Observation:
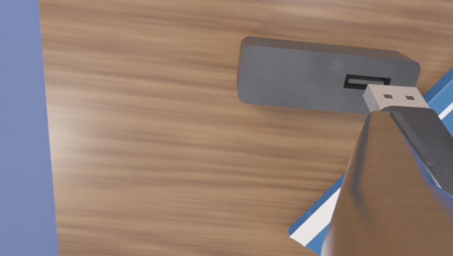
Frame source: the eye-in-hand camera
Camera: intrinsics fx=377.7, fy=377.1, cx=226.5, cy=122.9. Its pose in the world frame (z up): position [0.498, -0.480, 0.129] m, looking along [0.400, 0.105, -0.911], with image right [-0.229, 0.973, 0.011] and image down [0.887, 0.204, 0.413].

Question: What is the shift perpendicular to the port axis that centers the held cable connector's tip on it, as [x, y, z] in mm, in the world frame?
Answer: [2.0, -1.5, 0.0]
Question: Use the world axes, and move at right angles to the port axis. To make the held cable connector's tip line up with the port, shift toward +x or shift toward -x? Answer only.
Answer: +x
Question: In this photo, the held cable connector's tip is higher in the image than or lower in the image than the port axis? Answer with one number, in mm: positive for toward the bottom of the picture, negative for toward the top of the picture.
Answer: -2
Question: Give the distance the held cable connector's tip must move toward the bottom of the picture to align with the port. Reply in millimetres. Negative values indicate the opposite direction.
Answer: 2
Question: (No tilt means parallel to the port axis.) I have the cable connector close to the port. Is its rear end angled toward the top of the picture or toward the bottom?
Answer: Bottom
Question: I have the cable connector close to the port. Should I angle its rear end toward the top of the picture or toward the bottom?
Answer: Top
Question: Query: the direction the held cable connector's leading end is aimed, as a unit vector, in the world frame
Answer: [-0.31, -0.09, -0.95]
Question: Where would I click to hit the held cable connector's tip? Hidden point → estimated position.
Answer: [389, 91]
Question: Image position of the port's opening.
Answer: [367, 83]
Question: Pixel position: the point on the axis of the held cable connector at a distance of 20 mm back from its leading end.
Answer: [416, 140]
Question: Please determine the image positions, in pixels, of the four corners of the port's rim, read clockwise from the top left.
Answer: [346, 74], [391, 78], [387, 92], [343, 87]
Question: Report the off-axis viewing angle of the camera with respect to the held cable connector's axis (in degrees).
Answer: 45
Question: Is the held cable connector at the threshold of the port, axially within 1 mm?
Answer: No
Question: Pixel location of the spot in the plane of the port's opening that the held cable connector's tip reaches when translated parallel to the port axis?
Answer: [373, 78]
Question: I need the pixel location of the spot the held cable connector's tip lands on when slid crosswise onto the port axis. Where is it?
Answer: [381, 96]
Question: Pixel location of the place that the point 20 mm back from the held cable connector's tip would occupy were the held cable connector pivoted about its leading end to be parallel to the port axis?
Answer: [422, 119]
